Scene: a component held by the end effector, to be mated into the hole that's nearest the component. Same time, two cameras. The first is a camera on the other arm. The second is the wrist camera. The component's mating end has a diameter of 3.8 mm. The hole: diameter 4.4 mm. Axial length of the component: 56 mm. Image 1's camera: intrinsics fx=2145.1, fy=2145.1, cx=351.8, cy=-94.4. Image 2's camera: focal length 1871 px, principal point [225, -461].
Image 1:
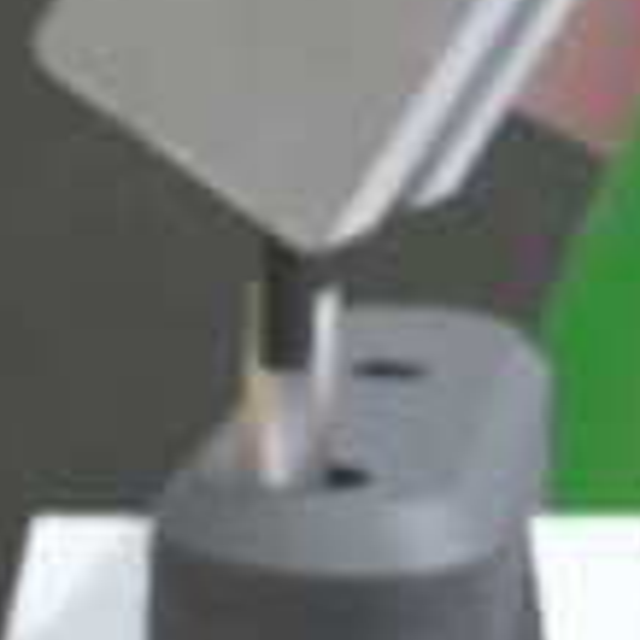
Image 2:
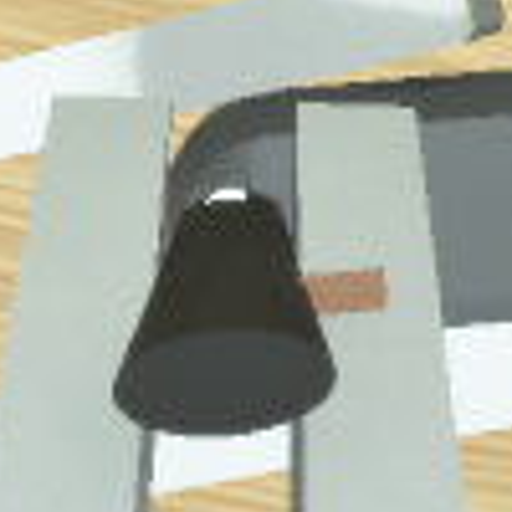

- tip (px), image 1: [284, 479]
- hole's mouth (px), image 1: [322, 476]
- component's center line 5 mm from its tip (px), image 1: [291, 364]
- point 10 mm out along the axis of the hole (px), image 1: [333, 251]
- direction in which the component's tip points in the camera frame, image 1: [-0.05, 1.00, -0.01]
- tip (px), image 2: [230, 205]
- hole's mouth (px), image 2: [256, 224]
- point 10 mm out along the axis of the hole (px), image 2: [253, 245]
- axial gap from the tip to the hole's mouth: 0.2 mm
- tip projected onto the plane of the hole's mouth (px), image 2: [230, 204]
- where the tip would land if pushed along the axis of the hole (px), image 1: [284, 483]

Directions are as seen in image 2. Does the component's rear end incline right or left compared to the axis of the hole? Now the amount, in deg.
right, 1°

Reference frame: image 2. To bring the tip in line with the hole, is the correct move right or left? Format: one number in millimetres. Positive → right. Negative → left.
1.8

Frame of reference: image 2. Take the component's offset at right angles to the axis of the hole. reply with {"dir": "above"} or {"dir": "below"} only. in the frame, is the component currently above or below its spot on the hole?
{"dir": "above"}

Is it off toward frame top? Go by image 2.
Yes

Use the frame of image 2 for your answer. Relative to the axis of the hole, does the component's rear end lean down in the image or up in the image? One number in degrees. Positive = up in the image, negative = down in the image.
0
